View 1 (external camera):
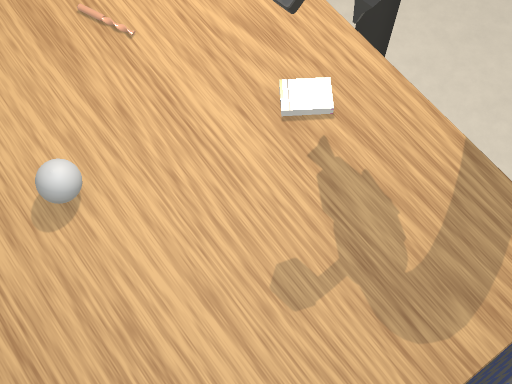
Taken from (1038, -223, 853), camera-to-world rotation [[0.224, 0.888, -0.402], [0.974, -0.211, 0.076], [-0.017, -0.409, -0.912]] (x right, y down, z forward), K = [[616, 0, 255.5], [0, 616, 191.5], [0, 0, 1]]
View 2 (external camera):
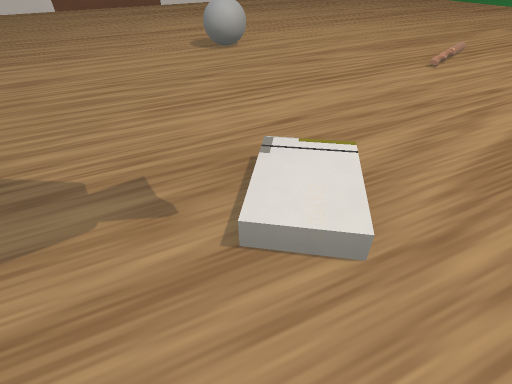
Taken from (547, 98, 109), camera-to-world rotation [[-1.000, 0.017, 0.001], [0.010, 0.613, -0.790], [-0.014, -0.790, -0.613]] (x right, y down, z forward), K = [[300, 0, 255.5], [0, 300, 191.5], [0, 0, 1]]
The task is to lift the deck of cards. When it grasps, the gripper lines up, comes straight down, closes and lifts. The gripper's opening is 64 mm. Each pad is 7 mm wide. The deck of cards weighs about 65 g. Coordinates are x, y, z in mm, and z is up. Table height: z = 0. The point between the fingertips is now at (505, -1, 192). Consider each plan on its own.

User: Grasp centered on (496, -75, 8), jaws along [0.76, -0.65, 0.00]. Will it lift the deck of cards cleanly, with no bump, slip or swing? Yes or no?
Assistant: No

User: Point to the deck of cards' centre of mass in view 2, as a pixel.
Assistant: (305, 186)

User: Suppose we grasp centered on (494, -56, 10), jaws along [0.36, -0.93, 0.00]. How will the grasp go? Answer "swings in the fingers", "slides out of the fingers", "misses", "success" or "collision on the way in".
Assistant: slides out of the fingers
